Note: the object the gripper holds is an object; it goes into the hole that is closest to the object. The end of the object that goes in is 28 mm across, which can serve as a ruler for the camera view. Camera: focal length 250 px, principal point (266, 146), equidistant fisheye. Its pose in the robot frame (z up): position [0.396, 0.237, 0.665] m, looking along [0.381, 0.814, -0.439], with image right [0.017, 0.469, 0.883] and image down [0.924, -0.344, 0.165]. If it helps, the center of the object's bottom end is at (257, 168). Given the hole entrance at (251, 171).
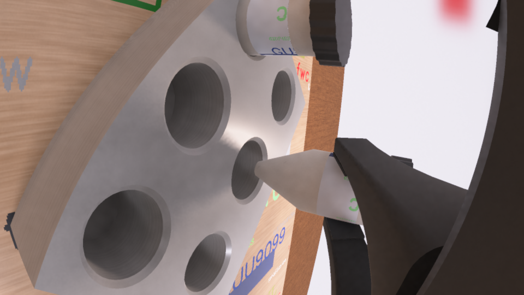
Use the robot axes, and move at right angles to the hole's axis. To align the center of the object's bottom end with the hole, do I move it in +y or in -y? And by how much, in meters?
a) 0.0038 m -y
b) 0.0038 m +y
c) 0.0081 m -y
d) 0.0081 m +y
a
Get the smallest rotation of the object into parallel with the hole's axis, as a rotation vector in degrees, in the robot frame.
[2, -1, 0]
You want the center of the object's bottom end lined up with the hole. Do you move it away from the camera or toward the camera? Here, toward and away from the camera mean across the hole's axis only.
toward
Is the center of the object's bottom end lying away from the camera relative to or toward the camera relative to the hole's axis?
away
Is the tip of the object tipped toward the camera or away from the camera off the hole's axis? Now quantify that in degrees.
toward, 2°
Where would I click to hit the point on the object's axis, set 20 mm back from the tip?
(297, 177)
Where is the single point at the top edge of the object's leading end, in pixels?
(259, 161)
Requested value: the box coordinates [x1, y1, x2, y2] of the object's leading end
[254, 161, 261, 175]
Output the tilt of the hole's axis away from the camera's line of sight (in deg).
62°
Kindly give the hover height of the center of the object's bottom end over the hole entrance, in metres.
0.0013 m
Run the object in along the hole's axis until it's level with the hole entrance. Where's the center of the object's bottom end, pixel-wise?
(255, 167)
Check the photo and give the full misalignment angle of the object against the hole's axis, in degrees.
2°
